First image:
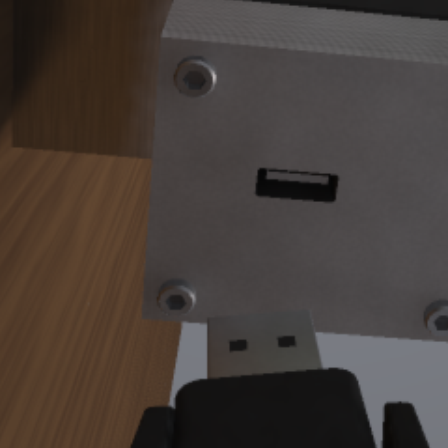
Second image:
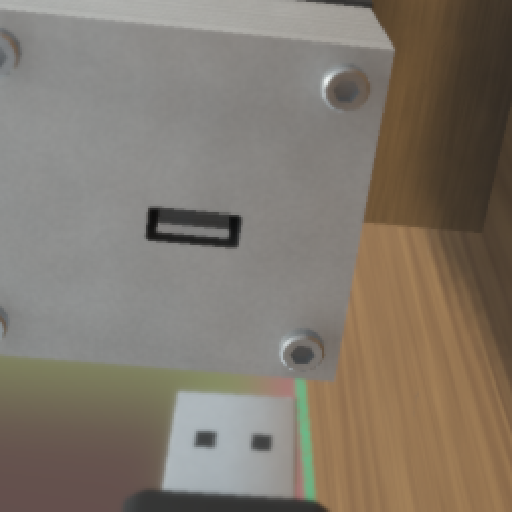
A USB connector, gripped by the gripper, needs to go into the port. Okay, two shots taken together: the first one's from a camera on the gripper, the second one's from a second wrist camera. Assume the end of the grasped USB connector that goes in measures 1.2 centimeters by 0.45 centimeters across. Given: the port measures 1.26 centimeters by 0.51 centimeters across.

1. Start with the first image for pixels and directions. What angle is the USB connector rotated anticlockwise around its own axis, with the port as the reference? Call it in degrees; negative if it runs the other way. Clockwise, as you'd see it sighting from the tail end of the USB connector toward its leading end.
+6

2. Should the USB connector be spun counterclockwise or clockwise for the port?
Clockwise

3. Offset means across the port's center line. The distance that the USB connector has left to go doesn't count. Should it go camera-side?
No.

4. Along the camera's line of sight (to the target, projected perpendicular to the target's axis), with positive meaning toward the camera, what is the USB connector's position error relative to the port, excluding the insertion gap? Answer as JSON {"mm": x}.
{"mm": 2}

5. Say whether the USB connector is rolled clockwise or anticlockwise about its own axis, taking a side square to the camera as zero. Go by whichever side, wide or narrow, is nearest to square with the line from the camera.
clockwise

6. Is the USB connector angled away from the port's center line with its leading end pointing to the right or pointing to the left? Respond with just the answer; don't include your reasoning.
left

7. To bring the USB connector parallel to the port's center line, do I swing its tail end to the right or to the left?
left

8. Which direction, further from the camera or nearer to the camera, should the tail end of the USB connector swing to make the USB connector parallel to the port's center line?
further

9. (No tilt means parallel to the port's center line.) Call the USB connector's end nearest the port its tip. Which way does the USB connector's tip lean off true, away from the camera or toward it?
Away

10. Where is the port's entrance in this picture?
(296, 185)

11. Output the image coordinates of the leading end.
(259, 329)

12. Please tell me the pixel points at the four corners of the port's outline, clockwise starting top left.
(257, 167), (339, 174), (335, 203), (254, 196)

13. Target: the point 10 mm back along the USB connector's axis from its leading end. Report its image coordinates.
(265, 389)

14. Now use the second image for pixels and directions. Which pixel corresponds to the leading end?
(237, 408)

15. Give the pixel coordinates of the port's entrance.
(193, 227)

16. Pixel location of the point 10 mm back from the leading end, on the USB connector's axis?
(230, 498)

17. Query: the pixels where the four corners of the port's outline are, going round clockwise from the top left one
(147, 206), (242, 215), (238, 248), (144, 240)

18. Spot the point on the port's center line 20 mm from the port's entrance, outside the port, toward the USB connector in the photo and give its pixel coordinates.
(189, 320)

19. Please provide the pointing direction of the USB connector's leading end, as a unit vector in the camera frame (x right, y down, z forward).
[0.07, -0.45, 0.89]

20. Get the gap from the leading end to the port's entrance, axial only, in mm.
32 mm

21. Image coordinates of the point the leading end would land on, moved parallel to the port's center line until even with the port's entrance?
(231, 240)

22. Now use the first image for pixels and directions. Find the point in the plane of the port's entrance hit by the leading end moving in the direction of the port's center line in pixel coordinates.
(263, 175)
